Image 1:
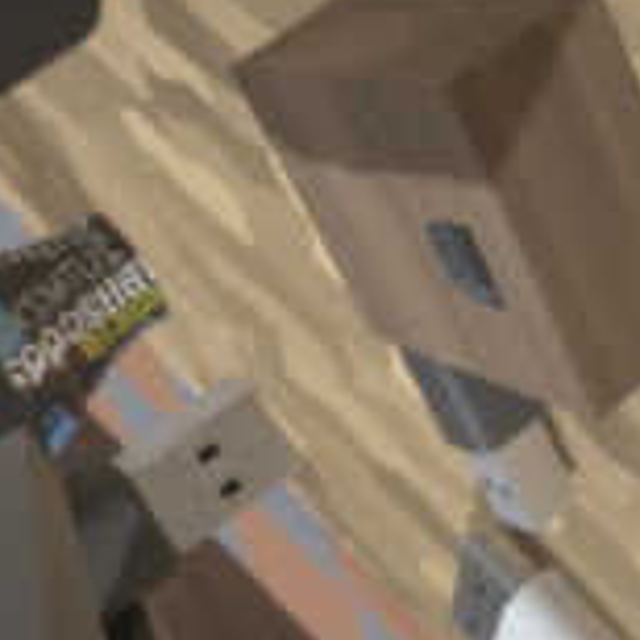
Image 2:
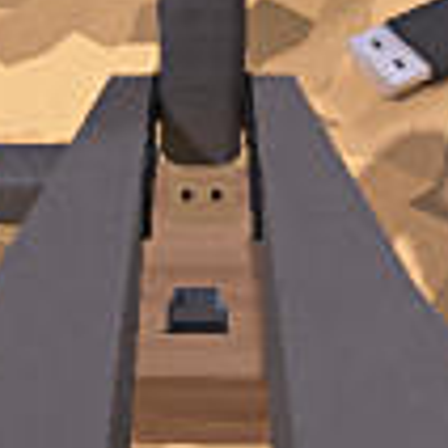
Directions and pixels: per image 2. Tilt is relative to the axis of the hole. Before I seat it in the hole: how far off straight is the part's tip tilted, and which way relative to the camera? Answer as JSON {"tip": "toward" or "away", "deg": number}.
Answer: {"tip": "toward", "deg": 5}

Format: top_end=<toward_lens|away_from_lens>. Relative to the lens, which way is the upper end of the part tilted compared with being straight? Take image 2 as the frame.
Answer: top_end=away_from_lens

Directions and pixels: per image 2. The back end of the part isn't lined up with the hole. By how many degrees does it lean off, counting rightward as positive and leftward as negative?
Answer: -2°

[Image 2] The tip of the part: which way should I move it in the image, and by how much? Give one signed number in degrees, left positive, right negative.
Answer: 2°

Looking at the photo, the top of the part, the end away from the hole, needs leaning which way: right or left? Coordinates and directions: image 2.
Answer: right
